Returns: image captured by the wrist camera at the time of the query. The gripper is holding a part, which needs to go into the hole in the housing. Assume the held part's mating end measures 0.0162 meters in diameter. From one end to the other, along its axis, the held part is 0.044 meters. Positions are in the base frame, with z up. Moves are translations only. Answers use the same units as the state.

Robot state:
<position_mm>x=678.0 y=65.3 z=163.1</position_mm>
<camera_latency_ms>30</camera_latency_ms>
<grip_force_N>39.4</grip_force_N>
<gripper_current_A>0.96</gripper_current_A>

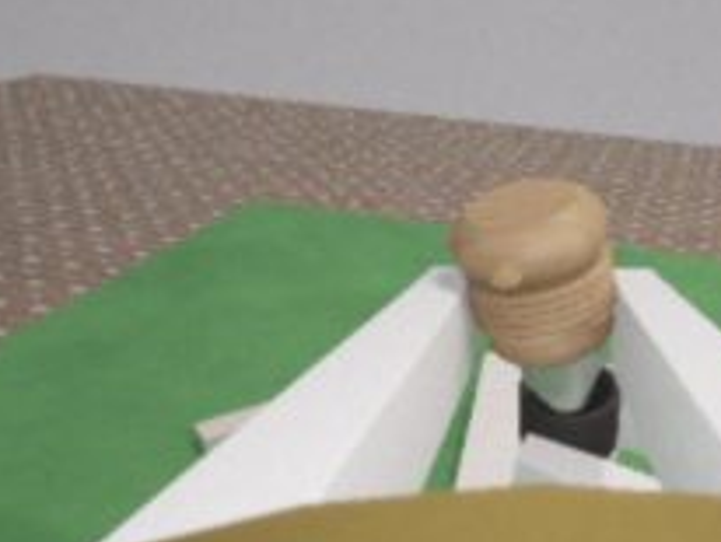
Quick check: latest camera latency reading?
30 ms
